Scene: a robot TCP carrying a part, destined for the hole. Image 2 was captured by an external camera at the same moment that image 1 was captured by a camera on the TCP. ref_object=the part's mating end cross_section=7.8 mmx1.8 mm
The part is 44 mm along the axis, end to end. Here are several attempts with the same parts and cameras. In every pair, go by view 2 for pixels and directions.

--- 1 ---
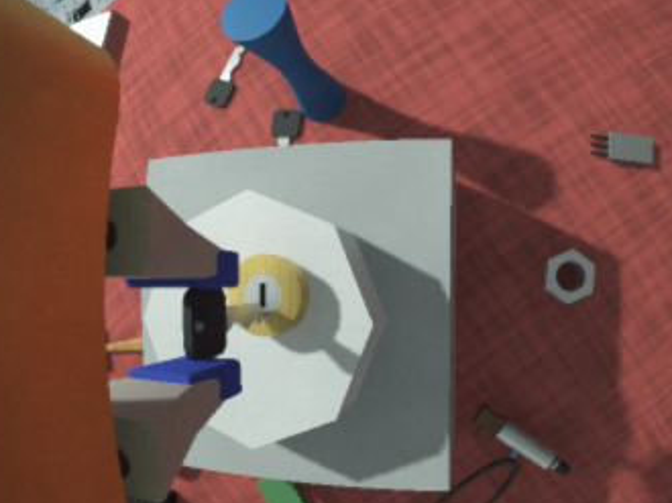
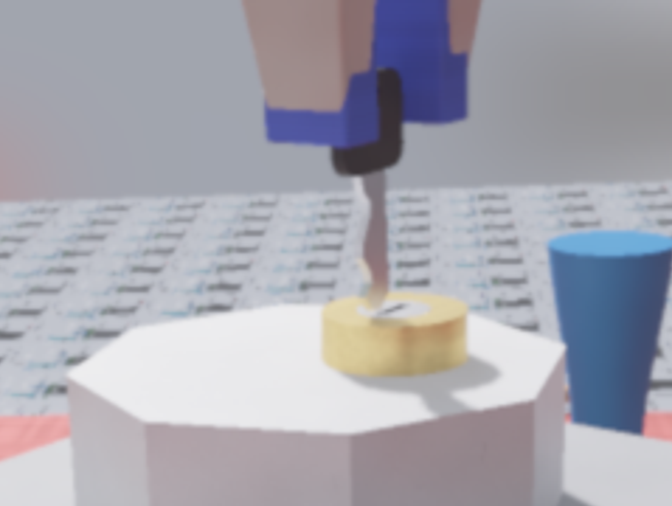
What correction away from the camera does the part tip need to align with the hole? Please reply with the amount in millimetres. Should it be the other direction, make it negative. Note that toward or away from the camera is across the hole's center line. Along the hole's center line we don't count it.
4.6

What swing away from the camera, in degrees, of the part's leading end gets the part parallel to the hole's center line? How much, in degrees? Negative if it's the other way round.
0

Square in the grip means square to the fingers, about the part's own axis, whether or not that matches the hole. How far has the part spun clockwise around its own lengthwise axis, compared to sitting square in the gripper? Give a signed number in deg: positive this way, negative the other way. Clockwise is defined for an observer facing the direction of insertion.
0

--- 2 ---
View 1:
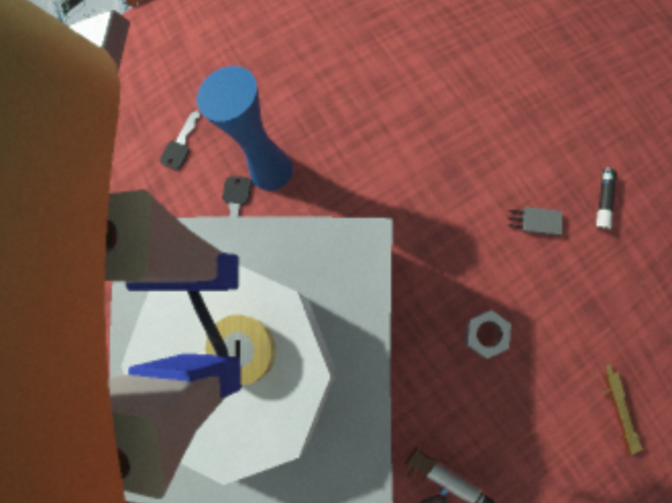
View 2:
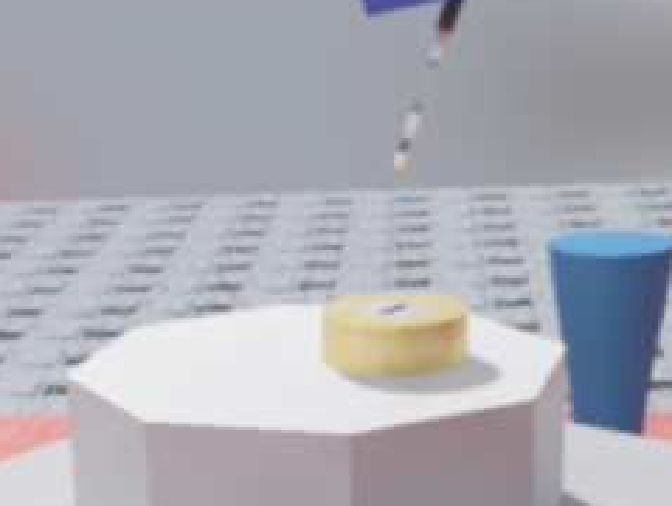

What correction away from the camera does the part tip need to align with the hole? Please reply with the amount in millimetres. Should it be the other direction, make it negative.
-1.1

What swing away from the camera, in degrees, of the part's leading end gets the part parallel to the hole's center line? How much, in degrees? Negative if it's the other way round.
-1

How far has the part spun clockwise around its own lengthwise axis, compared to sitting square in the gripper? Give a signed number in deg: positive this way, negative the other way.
-27

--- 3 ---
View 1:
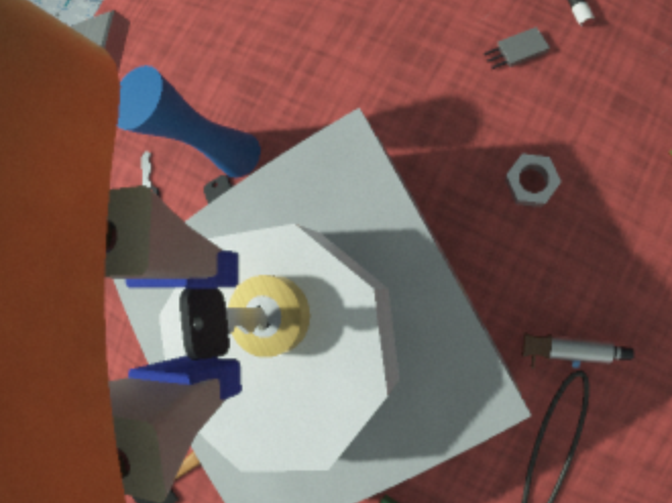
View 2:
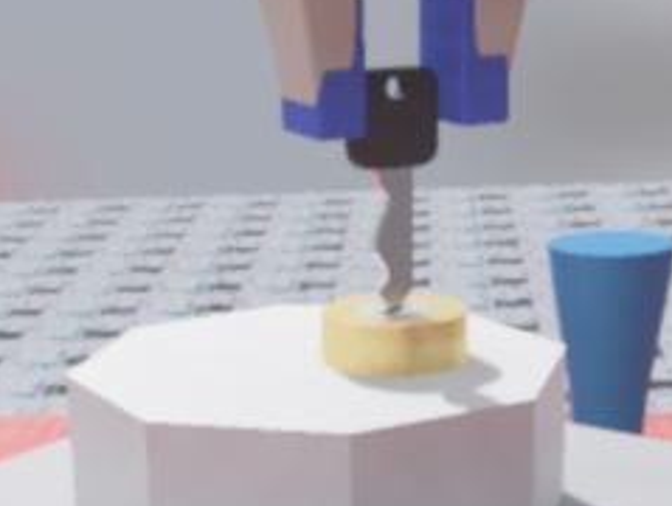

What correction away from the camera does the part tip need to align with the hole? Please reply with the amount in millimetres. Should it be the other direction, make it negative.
1.6

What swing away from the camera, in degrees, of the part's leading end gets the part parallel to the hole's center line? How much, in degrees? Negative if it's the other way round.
4

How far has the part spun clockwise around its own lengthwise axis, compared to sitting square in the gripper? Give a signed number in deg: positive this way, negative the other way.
-8

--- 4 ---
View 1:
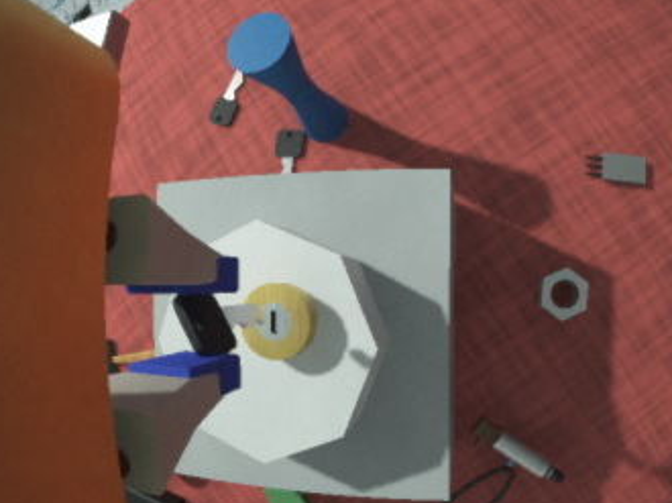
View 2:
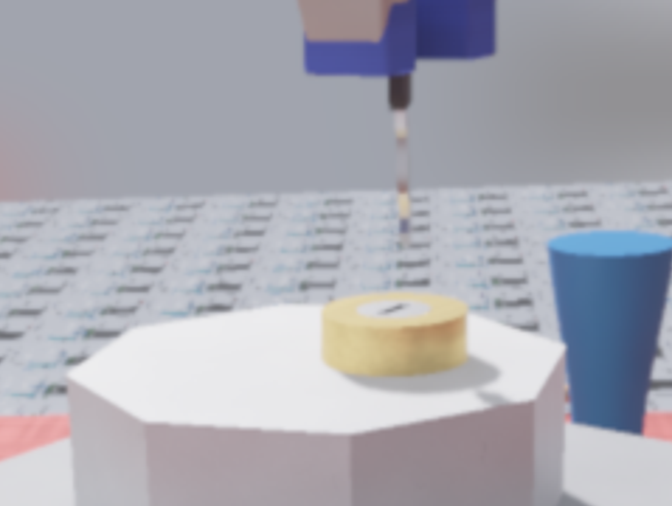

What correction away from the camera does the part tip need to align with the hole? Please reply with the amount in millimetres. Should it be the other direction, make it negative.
-2.5

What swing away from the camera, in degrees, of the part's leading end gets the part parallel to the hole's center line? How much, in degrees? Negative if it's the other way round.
0

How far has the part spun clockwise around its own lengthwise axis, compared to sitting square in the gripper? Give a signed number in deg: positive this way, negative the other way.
-31

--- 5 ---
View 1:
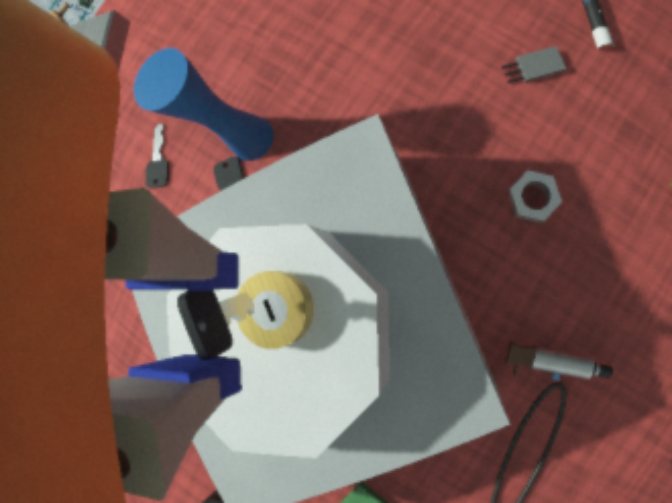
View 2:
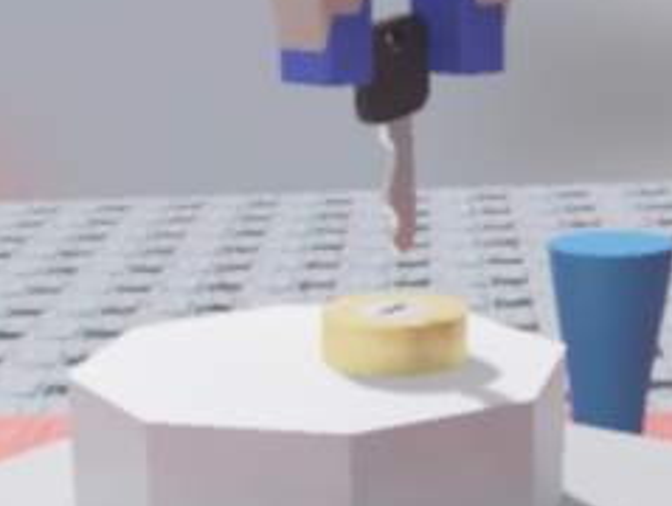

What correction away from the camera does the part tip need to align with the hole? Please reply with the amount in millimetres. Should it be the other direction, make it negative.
-3.8

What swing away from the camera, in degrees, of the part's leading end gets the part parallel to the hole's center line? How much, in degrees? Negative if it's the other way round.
-6

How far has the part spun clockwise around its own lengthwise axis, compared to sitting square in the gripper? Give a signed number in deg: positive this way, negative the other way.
-21

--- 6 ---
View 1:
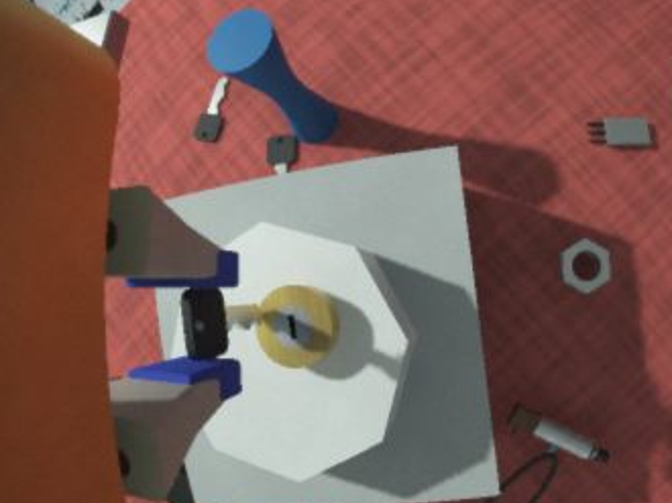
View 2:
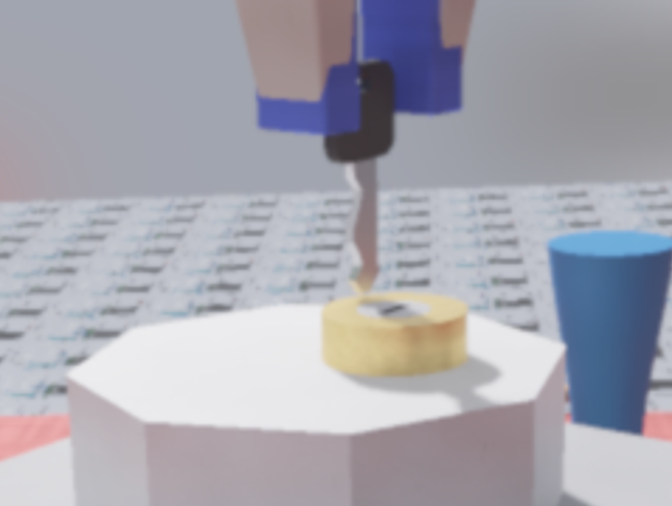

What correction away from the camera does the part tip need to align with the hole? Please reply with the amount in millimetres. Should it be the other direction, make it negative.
-10.5

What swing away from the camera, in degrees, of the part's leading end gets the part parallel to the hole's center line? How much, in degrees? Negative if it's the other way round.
0

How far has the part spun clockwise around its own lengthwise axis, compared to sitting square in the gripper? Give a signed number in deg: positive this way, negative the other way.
-6
